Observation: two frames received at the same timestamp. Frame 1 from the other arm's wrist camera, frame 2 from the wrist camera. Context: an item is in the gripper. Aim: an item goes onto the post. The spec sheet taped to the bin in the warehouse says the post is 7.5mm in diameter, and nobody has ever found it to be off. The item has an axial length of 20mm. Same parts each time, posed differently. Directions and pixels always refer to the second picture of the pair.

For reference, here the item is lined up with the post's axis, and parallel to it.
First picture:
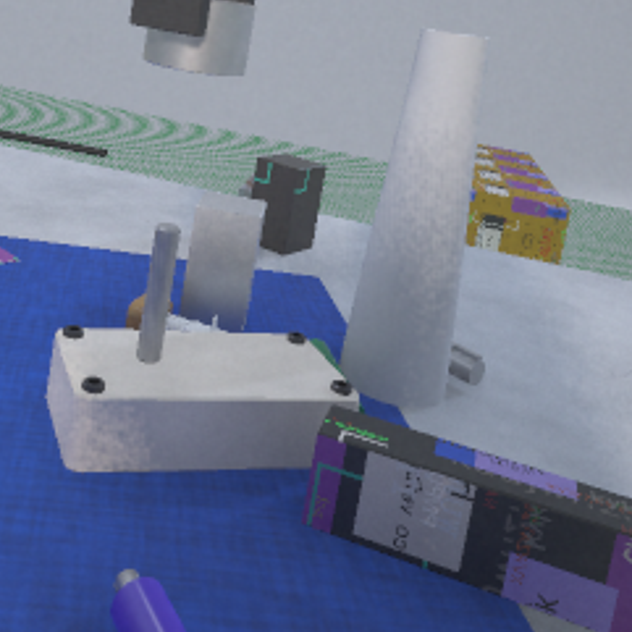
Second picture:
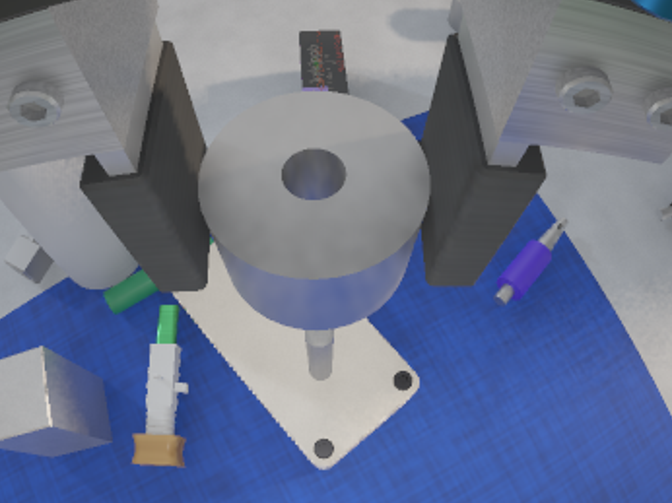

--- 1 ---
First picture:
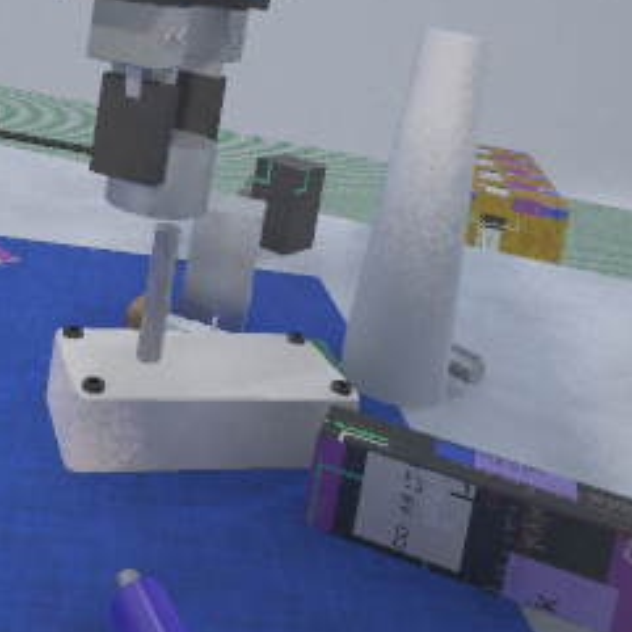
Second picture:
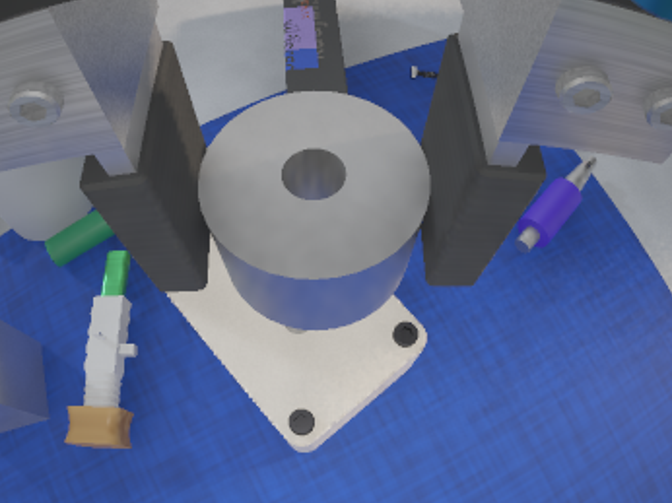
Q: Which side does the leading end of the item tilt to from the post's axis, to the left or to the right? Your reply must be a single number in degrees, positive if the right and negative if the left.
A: 0
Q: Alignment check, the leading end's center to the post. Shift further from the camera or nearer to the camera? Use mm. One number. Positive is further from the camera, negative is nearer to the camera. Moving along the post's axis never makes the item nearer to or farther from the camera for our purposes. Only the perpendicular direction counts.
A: 3.6

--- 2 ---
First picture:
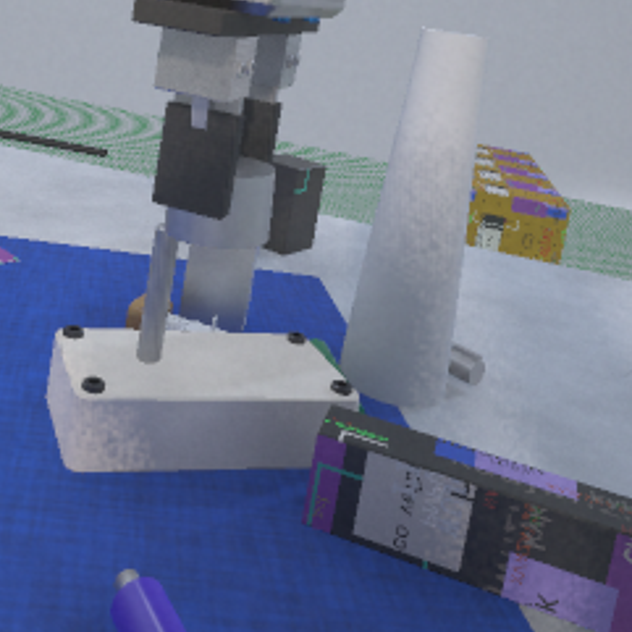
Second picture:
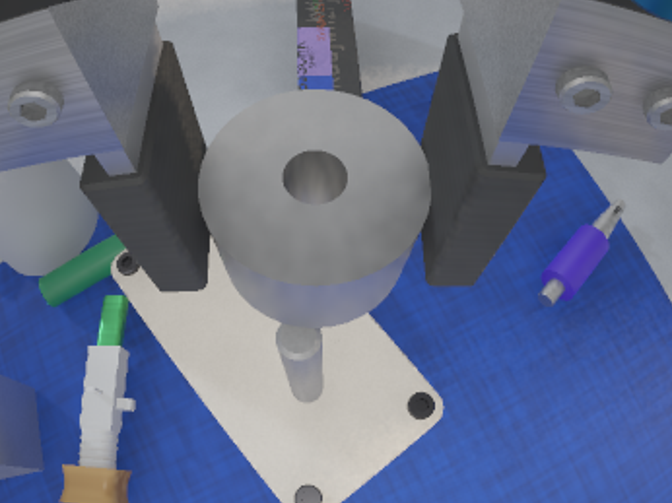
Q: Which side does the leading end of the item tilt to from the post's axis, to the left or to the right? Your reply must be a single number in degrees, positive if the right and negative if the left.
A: -1
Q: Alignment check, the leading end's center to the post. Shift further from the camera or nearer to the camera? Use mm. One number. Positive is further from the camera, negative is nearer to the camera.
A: -15.5

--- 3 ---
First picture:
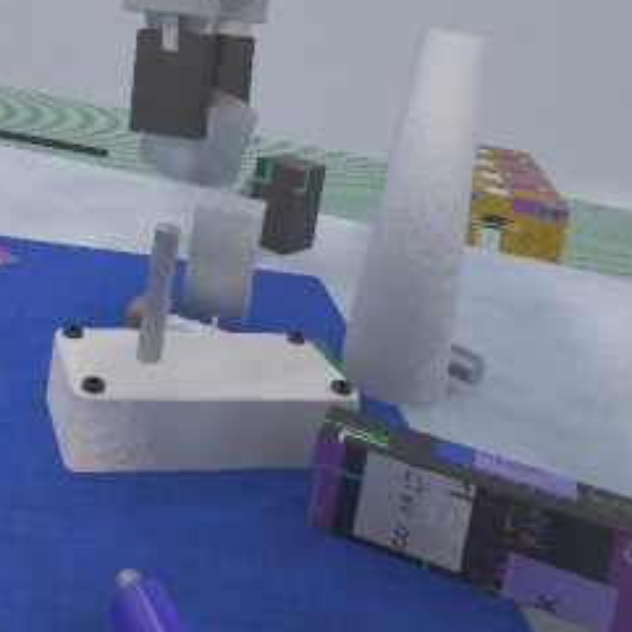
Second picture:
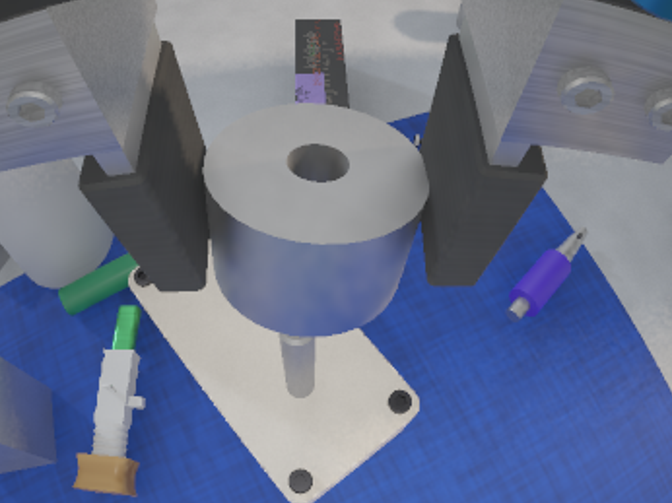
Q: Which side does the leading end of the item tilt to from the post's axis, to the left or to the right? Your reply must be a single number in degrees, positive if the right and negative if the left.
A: -4
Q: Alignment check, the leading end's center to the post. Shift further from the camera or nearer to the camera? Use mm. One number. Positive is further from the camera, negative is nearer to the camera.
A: -3.3

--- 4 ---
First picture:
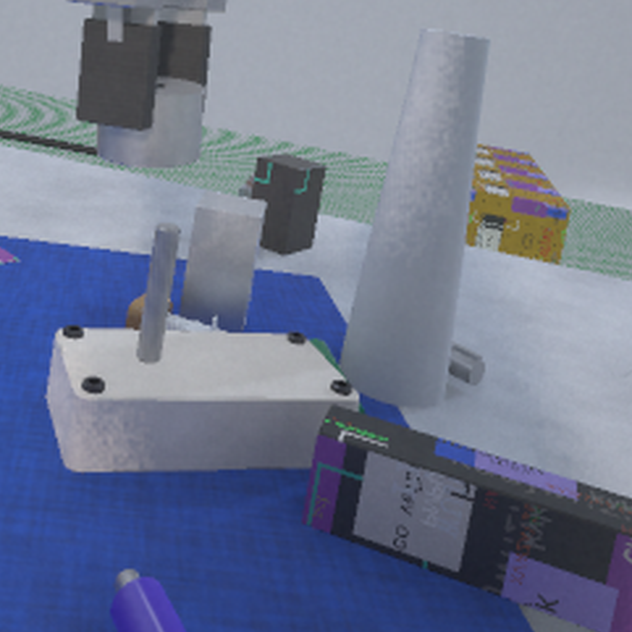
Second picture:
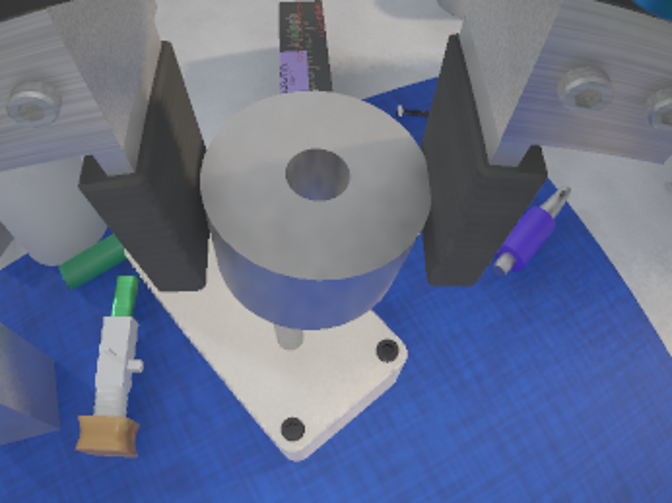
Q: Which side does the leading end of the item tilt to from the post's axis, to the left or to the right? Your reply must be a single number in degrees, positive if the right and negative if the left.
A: -5
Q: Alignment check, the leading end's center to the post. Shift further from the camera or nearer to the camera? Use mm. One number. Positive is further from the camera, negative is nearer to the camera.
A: 7.7

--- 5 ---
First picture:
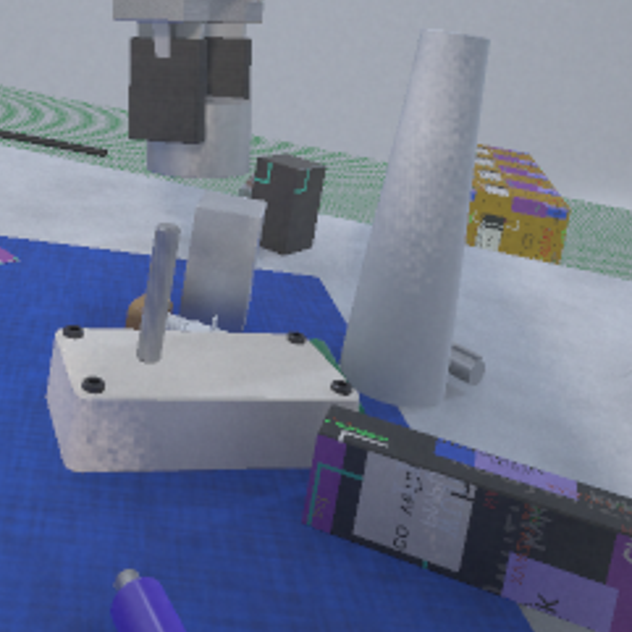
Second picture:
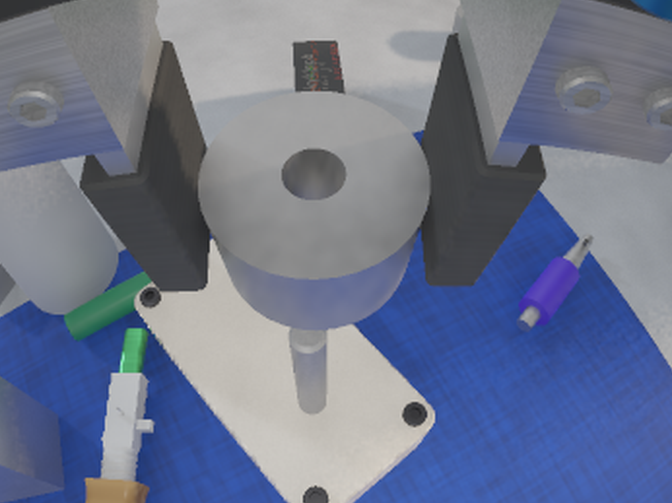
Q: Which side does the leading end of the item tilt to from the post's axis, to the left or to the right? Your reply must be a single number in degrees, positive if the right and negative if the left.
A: 0
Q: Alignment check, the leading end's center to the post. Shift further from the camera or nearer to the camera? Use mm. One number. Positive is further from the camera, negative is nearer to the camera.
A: -7.1
